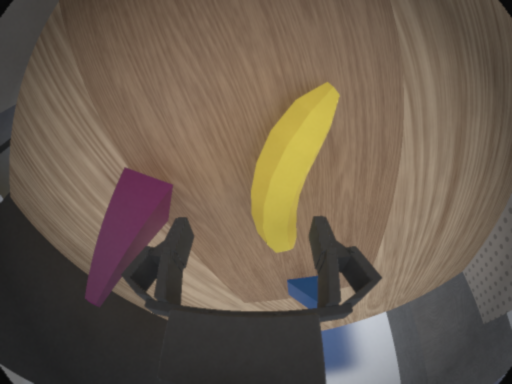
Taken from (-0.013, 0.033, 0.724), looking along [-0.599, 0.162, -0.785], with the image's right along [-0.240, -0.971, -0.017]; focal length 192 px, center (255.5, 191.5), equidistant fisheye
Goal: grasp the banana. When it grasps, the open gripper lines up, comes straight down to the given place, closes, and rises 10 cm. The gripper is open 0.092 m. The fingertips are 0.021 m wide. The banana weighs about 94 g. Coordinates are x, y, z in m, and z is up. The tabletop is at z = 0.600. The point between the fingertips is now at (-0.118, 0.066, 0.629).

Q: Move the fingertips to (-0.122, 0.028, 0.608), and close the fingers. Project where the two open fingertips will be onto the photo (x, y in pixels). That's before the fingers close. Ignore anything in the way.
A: (240, 204) and (347, 202)

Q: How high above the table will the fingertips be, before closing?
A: 0.008 m

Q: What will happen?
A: It's held firmly, and lifts cleanly.
